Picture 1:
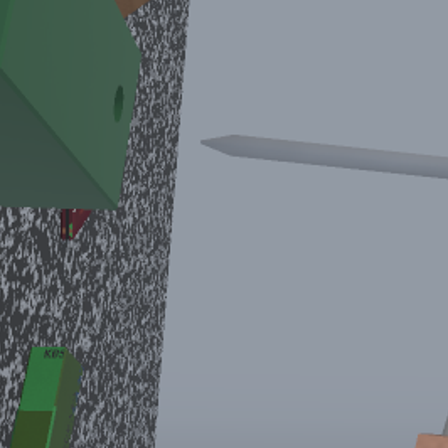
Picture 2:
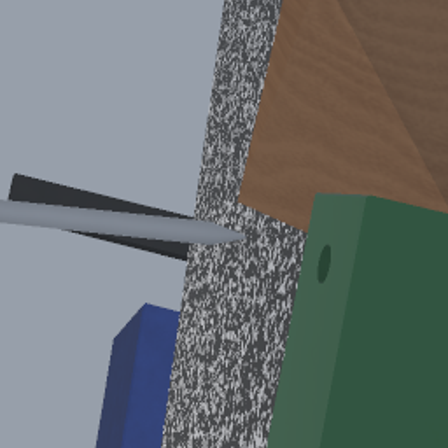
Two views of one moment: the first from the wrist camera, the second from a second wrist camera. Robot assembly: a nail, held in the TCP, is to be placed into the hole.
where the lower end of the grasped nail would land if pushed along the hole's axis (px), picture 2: (335, 259)
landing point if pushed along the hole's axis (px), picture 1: (114, 138)
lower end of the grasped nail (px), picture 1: (200, 141)
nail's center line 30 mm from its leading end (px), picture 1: (408, 163)
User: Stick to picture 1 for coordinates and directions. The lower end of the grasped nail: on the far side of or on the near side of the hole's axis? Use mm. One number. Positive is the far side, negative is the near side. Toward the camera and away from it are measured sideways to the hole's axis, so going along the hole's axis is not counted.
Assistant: -0.5
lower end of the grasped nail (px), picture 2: (245, 237)
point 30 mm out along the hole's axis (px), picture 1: (332, 113)
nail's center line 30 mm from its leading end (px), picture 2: (21, 213)
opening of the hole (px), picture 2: (324, 263)
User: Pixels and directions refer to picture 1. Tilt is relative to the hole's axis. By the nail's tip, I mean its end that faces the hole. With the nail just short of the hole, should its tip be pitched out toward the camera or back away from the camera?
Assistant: Out toward the camera
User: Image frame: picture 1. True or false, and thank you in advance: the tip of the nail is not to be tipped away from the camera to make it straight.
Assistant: True
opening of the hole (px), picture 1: (118, 103)
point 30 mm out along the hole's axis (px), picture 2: (103, 209)
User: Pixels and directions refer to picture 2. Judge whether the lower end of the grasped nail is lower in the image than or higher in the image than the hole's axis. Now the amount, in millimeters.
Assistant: higher, 0.9 mm
